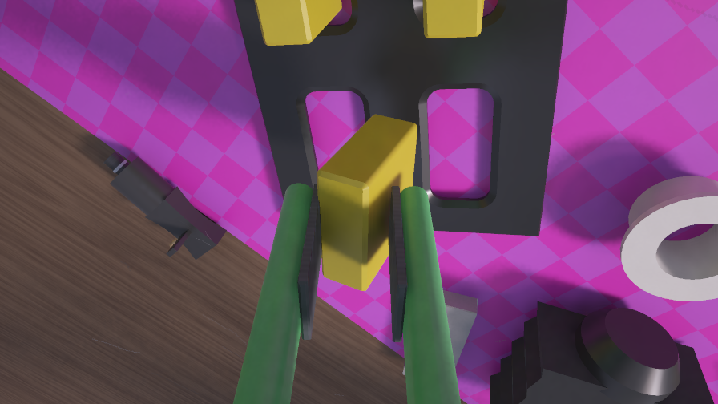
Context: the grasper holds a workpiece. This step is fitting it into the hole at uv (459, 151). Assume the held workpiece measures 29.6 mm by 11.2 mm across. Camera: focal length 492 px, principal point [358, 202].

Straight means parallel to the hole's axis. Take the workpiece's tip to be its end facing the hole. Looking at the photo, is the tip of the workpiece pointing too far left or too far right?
It's pointing too far right.

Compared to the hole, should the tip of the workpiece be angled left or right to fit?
Left.

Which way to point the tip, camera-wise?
Away from the camera.

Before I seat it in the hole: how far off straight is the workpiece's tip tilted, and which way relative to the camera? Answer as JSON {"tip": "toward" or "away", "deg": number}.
{"tip": "toward", "deg": 2}

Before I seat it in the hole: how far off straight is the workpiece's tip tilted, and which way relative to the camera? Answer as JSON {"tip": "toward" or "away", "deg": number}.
{"tip": "toward", "deg": 2}

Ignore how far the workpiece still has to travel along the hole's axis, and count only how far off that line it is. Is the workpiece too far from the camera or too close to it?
Too close to the camera, by 3 mm.

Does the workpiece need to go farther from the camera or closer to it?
Farther from the camera, by 3 mm.

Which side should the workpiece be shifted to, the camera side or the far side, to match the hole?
The far side, 3 mm.

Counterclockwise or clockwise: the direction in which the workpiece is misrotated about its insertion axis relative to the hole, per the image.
clockwise

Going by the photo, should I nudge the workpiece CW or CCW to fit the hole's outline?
Nudge it 7° CCW.

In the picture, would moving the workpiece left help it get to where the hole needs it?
No

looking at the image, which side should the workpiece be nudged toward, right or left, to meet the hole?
right

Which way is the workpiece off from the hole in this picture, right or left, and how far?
Left, 16 mm
